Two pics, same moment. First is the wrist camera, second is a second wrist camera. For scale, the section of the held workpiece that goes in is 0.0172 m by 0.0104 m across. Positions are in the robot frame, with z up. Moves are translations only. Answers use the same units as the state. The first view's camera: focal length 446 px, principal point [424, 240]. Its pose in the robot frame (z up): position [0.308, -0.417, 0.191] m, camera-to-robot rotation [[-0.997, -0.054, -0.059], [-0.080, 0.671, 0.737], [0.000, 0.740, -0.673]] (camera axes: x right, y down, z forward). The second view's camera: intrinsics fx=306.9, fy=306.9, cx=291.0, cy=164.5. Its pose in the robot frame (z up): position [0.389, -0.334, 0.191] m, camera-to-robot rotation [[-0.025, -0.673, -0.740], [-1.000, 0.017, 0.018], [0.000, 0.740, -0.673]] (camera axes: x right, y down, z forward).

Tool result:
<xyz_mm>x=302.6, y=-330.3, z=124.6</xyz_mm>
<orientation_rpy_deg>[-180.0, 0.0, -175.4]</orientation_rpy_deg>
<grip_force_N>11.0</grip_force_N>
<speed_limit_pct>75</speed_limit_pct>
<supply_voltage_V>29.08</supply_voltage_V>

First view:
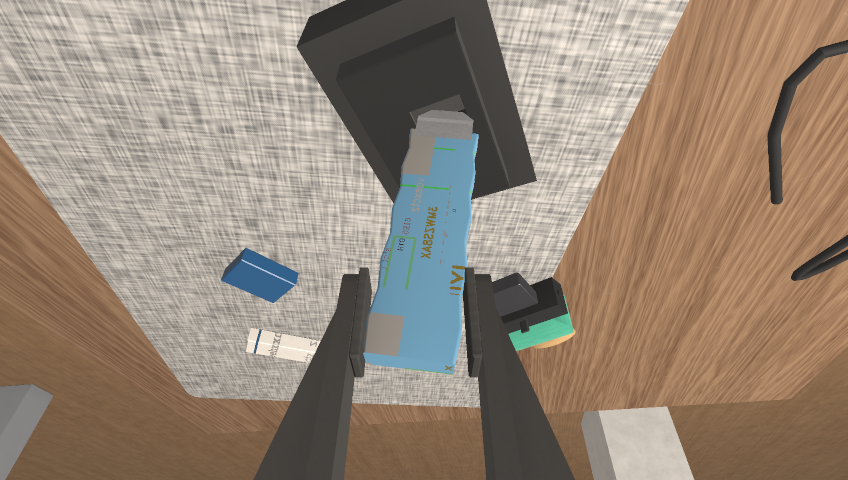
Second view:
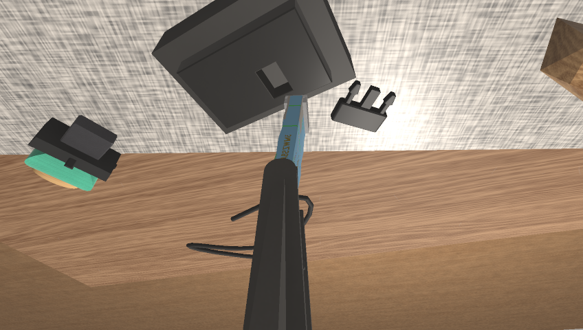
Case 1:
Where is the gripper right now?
x=302.6, y=-330.3, z=124.6
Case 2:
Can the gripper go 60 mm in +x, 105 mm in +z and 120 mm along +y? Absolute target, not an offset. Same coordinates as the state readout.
x=362.6, y=-210.3, z=229.6
